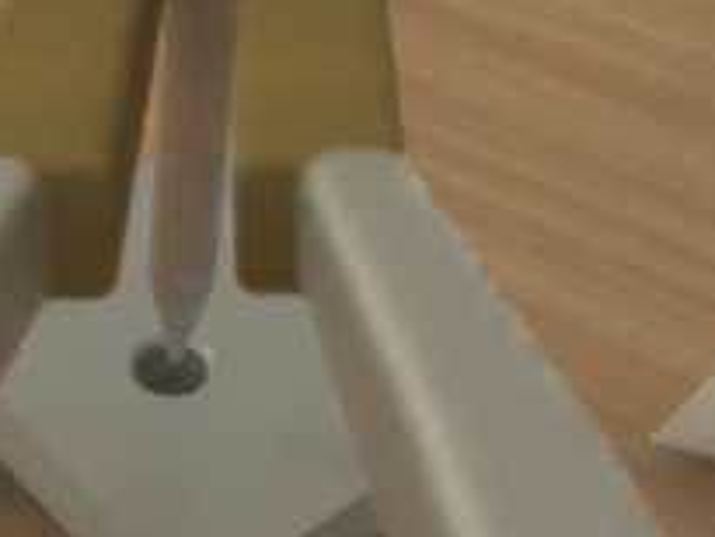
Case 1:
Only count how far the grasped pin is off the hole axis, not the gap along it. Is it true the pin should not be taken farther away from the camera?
No
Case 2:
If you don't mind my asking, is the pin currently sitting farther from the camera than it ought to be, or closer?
closer
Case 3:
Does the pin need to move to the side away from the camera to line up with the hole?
Yes
